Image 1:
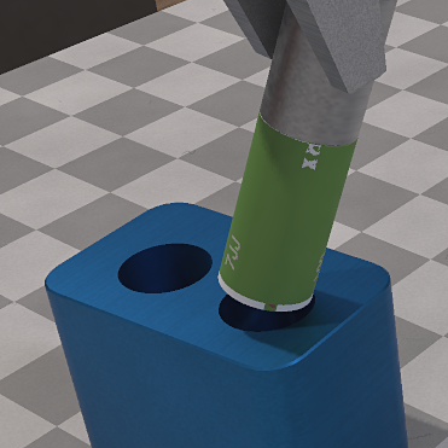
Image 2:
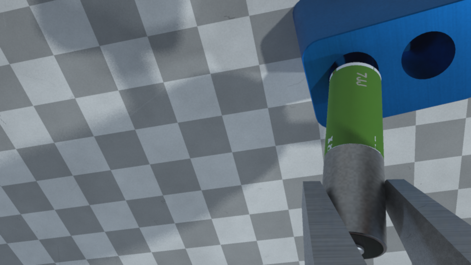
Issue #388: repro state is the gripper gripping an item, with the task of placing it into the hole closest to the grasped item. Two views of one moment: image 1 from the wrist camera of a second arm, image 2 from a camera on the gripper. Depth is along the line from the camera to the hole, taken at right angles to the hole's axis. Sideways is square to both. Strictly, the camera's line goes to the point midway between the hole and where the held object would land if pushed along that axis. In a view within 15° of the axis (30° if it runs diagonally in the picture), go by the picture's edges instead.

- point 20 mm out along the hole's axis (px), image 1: (252, 217)
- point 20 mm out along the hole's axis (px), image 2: (364, 101)
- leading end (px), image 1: (265, 287)
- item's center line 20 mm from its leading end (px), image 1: (289, 199)
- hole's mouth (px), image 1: (267, 303)
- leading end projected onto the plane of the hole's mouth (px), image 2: (352, 75)
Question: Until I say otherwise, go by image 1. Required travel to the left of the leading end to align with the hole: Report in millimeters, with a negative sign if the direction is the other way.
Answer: 0
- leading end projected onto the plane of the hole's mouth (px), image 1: (268, 303)
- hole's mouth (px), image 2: (353, 75)
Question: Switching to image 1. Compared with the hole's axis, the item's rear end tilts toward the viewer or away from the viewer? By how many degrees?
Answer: 1° away
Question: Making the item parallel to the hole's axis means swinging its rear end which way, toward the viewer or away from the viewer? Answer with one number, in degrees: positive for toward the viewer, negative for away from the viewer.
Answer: 1
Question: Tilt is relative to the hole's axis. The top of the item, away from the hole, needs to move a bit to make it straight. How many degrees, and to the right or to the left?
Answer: 21° to the left
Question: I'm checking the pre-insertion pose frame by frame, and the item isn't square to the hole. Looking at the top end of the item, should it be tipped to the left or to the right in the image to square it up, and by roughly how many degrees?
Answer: To the left, about 21°
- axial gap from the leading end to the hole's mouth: 4 mm
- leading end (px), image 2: (354, 80)
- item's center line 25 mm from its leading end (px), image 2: (353, 133)
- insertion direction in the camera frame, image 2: [0.05, -0.56, 0.83]
